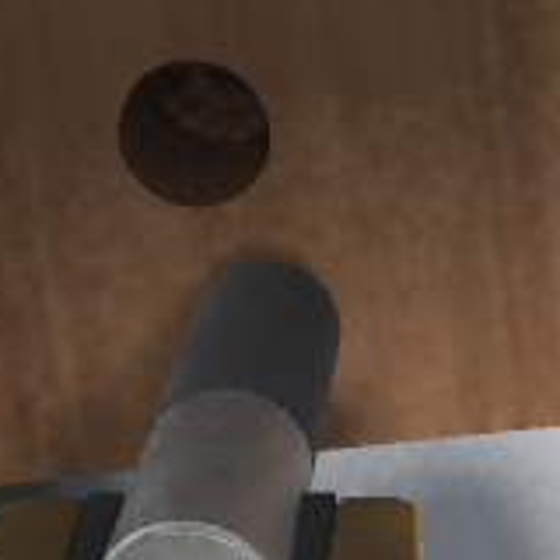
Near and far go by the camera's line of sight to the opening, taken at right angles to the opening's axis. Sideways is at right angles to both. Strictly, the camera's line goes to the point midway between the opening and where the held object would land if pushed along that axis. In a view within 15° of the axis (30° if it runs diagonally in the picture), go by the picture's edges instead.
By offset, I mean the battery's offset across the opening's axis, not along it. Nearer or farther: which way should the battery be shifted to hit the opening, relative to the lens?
Nearer

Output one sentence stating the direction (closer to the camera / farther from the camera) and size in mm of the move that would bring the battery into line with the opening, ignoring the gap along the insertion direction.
Move it 9.1 mm closer to the camera.

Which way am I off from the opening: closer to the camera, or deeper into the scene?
Deeper into the scene.

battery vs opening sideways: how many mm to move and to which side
9.7 mm, left

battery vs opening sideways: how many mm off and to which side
9.7 mm, right

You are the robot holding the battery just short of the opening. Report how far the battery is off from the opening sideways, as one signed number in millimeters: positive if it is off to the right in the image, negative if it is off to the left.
+9.7 mm
